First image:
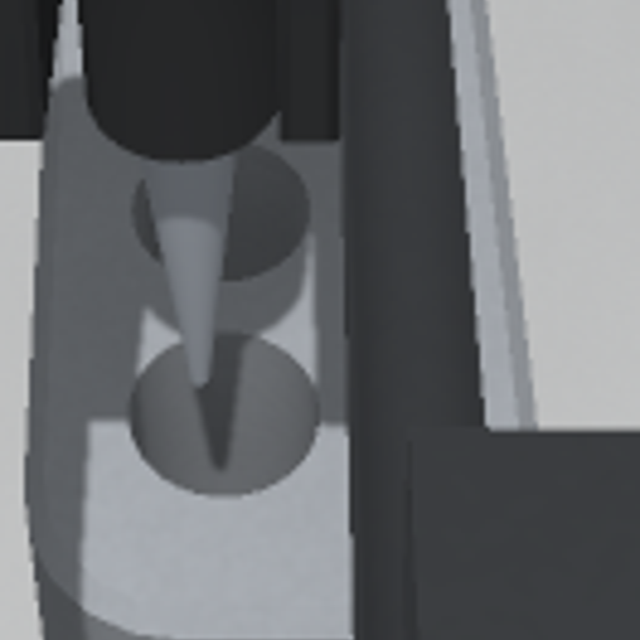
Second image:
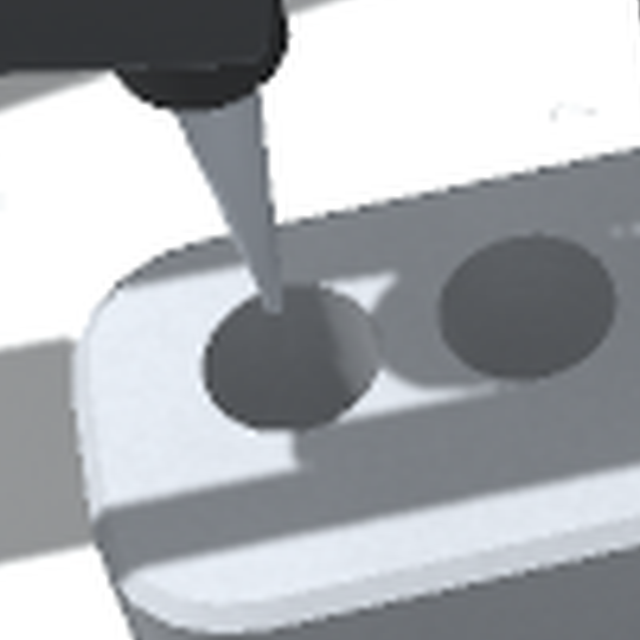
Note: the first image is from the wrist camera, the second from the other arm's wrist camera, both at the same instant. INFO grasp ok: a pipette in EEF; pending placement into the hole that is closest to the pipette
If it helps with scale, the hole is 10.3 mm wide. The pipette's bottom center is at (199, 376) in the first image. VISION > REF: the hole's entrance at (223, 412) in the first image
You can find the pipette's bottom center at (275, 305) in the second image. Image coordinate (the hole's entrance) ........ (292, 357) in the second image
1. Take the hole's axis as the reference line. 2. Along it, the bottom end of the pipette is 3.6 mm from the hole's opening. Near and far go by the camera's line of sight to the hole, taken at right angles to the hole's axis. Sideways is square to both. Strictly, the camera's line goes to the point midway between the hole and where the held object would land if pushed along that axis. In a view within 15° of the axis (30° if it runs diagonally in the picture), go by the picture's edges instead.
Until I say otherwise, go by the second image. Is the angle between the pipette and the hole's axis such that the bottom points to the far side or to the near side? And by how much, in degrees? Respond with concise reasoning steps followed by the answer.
Bottom at (275, 305)
20 mm back along its center line: (211, 81)
If it were straight, that would be at (208, 84)
The difference has a component of 1.8 px to the far side
At about 14.68 px/mm, that's 1.8 / 14.68 = 0.1 mm
Its top leans asin(0.1 / 20) = 0° that way
Answer: 0°
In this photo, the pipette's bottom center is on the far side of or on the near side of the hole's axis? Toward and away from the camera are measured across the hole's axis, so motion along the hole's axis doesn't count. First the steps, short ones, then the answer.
The second image: bottom at (275, 305), hole at (292, 357)
The first image: bottom at (199, 376), hole at (223, 412)
Let g be the gap along the axis, d the offset away from the second image's camera, and s the offset to the right in the second image
s ≈ 0.0 mm
In the second image it looks 3.1 mm out along the axis: 0.59 g + 0.81 d = 3.1
In the first image it looks -1.2 mm across the axis (right is positive): -1.0 d - 0.08 s = -1.2
Solving: g = 3.6 mm, d = 1.2 mm
Answer: far side
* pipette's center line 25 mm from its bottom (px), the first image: (182, 59)
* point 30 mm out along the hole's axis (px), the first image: (211, 39)
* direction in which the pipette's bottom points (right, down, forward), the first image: [0.04, 0.74, 0.67]
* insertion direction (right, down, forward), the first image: [0.04, 0.74, 0.68]
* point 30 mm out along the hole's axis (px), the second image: (189, 22)
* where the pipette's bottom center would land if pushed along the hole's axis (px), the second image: (286, 341)
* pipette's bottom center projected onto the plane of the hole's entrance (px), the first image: (201, 414)
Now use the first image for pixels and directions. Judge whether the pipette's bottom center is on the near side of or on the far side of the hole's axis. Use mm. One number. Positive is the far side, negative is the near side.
-0.1
